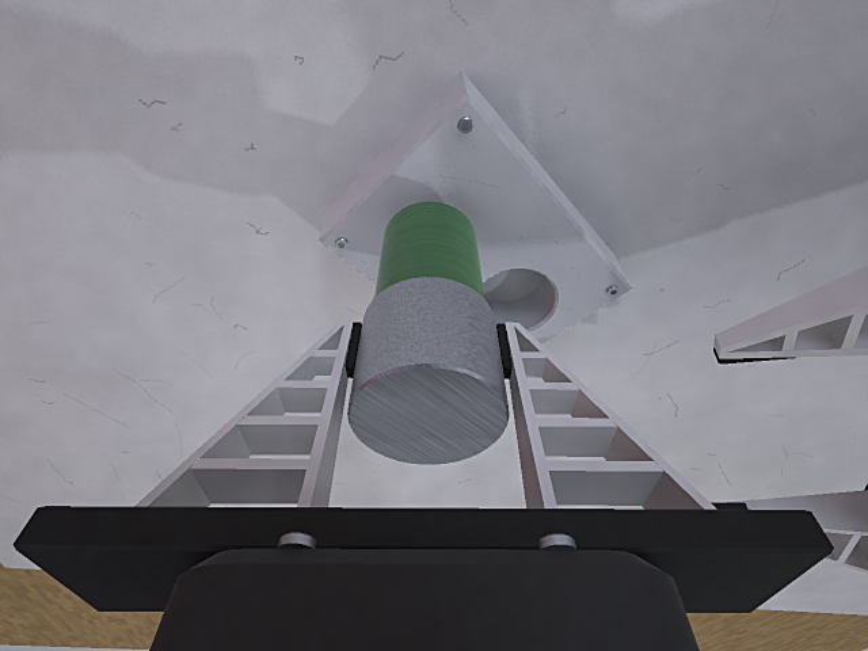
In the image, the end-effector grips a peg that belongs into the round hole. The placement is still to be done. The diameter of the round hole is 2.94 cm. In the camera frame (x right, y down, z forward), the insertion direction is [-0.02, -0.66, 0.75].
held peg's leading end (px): (430, 244)
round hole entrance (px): (514, 303)
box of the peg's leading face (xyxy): [383, 201, 476, 282]
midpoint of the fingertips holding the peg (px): (429, 328)
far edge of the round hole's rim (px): (517, 333)
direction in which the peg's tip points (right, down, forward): [0.00, -0.66, 0.75]
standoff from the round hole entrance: 10.1 mm
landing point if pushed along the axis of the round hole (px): (429, 227)
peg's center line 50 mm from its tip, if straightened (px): (432, 366)
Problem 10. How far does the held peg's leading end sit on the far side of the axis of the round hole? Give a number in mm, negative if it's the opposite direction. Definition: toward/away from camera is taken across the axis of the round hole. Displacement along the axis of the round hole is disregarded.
-36.2
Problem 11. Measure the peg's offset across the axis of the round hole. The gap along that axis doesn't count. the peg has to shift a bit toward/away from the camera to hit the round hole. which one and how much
away, 36.2 mm
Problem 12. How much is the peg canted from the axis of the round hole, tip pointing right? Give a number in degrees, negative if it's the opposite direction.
+1
